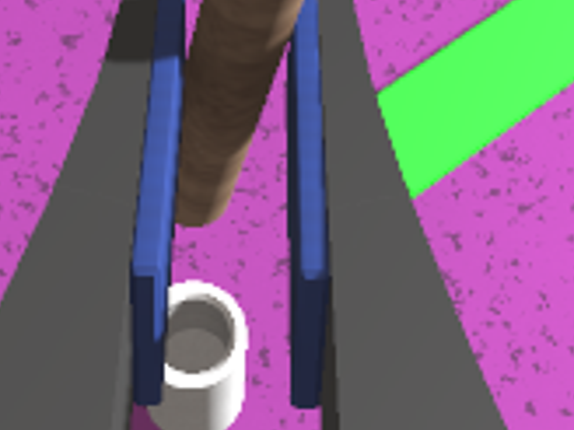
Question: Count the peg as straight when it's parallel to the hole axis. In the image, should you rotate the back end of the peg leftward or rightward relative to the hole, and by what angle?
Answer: Leftward, 8°

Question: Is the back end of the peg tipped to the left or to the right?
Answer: right

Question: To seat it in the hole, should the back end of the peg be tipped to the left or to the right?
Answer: left

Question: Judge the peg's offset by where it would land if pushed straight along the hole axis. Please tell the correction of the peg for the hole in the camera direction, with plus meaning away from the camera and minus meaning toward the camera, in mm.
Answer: -4.4 mm

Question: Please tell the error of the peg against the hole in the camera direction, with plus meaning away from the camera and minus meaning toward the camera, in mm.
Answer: +4.4 mm
